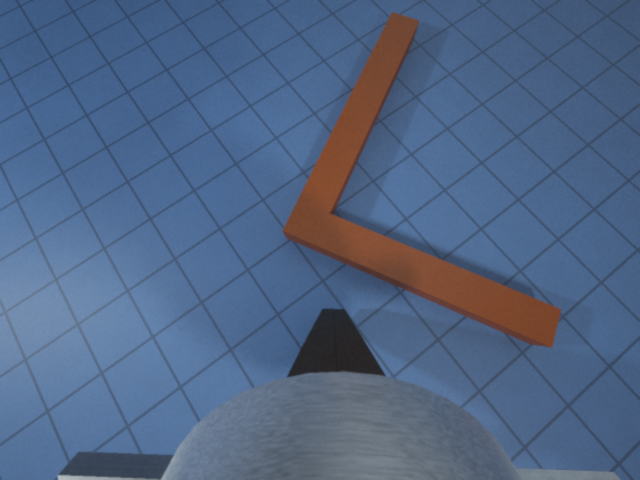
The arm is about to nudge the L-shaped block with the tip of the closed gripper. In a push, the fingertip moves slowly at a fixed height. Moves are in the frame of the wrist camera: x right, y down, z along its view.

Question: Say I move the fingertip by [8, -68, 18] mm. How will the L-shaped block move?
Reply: It slides, and turns clockwise by about 10° (seen from above).

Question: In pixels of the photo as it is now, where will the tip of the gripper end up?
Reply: [345, 183]

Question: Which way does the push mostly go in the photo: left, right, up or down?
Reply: up

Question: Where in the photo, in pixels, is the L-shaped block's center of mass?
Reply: [384, 183]

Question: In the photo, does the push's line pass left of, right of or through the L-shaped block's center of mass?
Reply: Left of it

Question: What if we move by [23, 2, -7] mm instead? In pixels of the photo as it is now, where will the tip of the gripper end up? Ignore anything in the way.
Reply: [384, 326]

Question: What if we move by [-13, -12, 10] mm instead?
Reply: [307, 289]
